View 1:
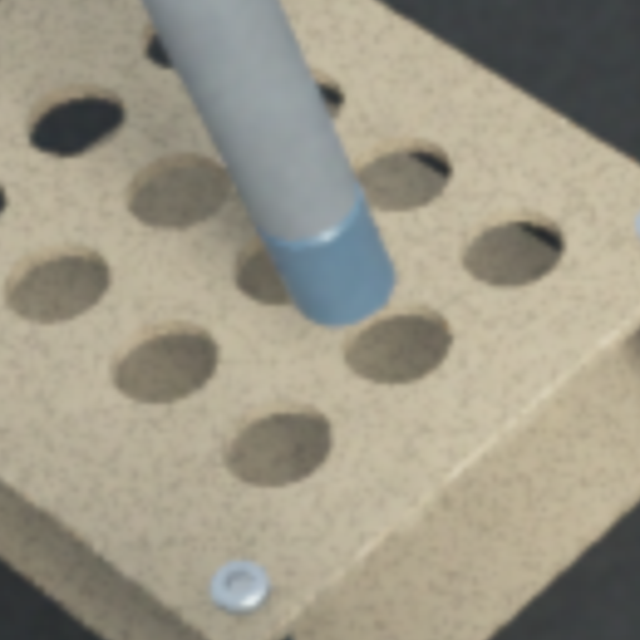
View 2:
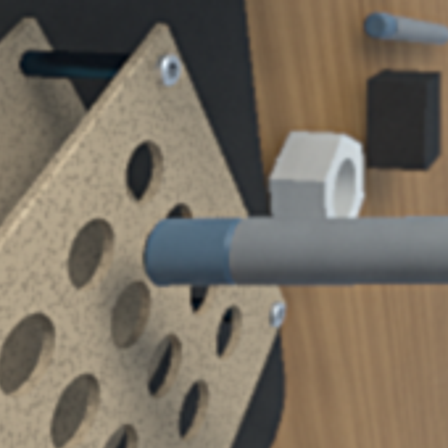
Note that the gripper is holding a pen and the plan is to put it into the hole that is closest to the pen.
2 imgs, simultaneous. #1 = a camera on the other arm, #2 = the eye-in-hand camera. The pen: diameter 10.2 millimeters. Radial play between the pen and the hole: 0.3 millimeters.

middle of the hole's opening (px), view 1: [397, 342]
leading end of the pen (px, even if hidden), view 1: [346, 290]
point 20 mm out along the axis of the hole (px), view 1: [351, 195]
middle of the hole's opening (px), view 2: [92, 254]
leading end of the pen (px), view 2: [156, 252]
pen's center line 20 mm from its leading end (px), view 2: [287, 251]
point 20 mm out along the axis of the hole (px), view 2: [220, 262]
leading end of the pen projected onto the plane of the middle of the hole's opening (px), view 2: [105, 248]
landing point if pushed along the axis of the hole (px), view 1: [365, 347]

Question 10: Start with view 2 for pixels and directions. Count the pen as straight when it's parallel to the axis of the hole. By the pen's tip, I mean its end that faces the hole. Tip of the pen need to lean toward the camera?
No

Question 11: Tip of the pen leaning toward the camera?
Yes

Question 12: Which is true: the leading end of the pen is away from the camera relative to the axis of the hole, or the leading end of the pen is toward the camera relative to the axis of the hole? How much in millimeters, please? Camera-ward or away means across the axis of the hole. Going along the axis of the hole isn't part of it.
3.0 mm away

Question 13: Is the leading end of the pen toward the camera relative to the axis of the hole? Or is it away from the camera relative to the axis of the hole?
away

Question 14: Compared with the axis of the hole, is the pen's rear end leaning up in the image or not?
yes

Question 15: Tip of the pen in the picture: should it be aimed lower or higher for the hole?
higher

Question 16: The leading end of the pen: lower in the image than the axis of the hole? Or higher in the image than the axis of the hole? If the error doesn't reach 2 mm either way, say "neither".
neither

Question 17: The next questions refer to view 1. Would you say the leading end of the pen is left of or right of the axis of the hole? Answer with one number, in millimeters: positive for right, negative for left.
-3.1

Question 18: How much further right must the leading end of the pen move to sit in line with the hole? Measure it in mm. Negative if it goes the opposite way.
3.1

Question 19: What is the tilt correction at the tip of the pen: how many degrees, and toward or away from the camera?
2° toward the camera

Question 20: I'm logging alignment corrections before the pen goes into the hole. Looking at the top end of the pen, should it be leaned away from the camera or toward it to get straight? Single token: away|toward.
away
